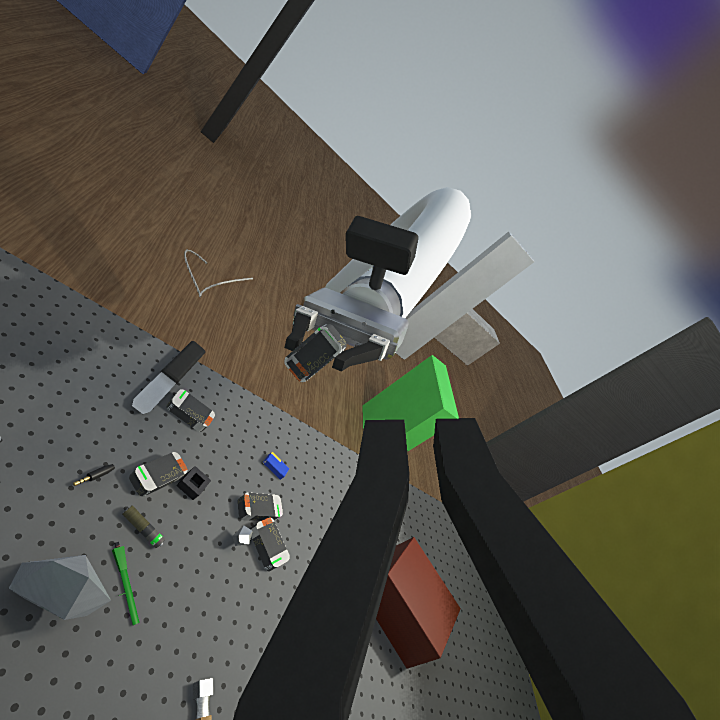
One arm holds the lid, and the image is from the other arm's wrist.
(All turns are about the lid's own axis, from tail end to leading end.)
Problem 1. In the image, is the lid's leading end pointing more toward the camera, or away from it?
Toward
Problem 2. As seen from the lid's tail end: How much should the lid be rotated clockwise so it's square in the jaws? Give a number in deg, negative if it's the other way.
30.3
